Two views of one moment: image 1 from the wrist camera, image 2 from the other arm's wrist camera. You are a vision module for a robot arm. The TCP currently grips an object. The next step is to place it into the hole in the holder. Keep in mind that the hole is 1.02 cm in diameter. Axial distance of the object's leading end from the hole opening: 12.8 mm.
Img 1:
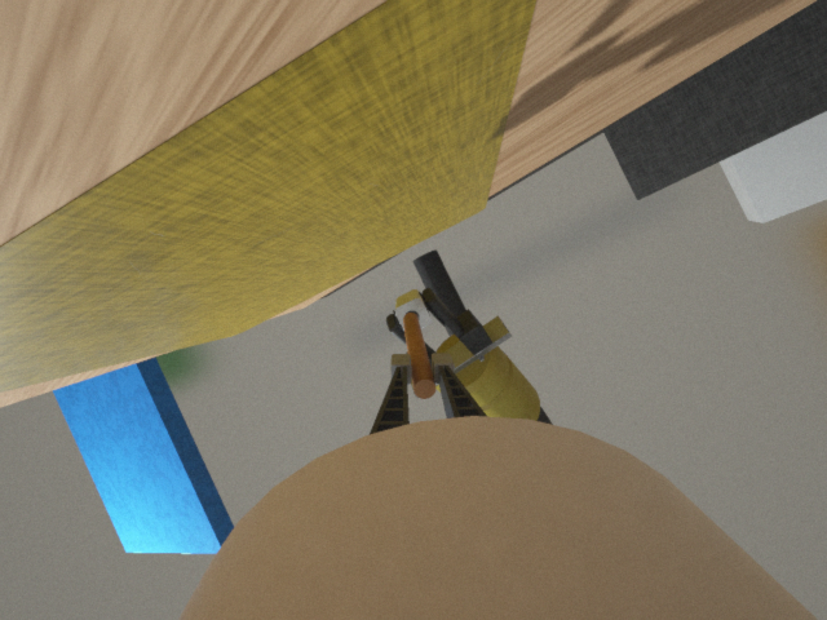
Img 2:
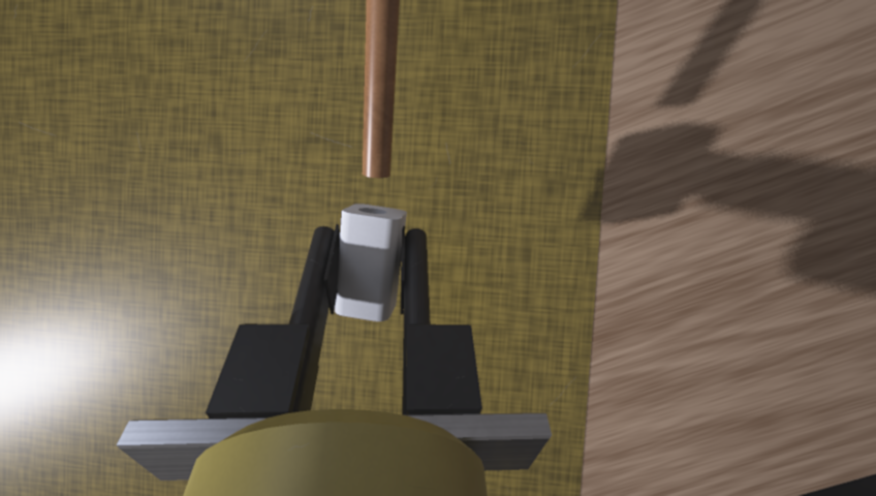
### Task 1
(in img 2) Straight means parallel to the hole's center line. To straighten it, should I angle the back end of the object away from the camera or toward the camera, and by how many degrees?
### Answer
Away from the camera, 8 degrees
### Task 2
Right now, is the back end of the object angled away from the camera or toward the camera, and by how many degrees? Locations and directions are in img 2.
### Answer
Toward the camera, 8 degrees
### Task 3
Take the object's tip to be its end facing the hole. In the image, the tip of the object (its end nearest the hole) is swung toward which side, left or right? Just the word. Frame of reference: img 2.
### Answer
right
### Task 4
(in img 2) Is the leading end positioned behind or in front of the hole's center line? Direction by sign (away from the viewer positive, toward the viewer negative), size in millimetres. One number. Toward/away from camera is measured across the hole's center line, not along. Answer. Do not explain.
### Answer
2.2
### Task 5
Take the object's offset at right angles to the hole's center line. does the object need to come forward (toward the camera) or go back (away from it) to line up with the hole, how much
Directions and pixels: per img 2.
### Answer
forward, 2.2 mm
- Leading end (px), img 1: (410, 319)
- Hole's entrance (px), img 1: (412, 317)
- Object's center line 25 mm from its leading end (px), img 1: (413, 335)
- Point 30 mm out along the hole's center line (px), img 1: (413, 329)
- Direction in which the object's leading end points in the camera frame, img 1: [-0.08, -0.33, 0.94]
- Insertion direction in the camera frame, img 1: [-0.02, -0.20, 0.98]
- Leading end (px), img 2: (376, 174)
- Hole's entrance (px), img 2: (372, 210)
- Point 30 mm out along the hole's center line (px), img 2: (380, 124)
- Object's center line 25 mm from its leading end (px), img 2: (379, 100)
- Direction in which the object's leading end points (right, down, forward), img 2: [-0.10, 0.91, 0.39]
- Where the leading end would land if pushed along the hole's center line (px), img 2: (373, 209)
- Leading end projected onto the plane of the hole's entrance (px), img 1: (410, 315)
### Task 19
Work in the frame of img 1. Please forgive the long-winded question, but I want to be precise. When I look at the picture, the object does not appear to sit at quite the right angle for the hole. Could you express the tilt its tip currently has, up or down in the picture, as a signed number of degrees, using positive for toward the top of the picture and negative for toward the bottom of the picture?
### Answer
+8°
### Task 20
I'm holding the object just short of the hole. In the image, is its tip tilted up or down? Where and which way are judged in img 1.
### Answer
Up
